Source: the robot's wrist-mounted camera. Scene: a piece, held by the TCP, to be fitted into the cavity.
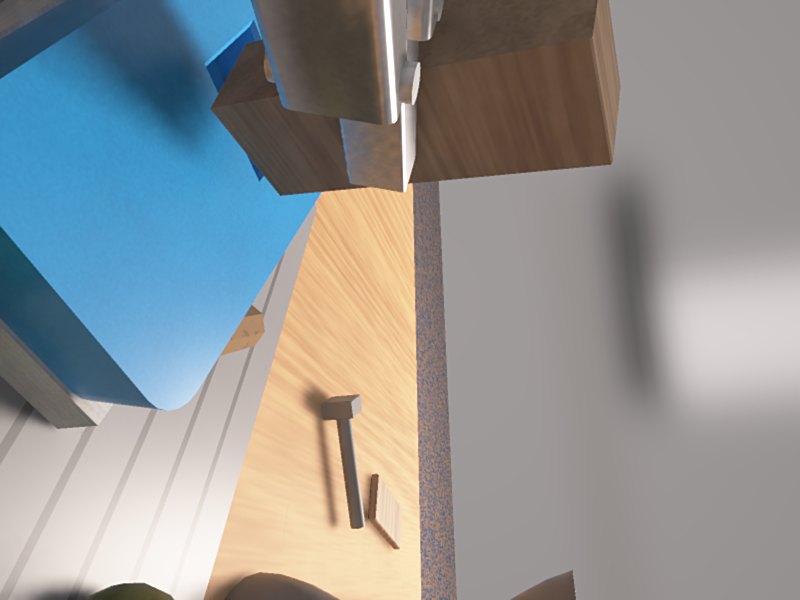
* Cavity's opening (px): [256, 101]
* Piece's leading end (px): [262, 122]
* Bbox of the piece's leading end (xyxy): [208, 43, 305, 196]
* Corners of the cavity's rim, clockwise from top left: [209, 66], [253, 26], [294, 129], [259, 175]
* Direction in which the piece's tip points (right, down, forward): [-0.89, 0.00, 0.45]
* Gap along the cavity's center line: 8.1 mm
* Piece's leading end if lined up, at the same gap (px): [288, 98]
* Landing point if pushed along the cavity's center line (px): [229, 125]

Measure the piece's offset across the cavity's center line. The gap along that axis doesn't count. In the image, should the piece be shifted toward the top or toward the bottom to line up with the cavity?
Toward the top

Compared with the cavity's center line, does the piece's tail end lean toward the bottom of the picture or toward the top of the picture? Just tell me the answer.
Up

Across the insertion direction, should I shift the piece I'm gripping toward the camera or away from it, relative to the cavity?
I should shift it away from the camera.

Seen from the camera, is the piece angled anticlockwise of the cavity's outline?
Yes

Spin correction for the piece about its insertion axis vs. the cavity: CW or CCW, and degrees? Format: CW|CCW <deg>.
CW 13

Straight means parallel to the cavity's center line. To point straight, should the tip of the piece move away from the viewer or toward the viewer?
toward

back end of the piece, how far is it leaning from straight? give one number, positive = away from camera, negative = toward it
-4°
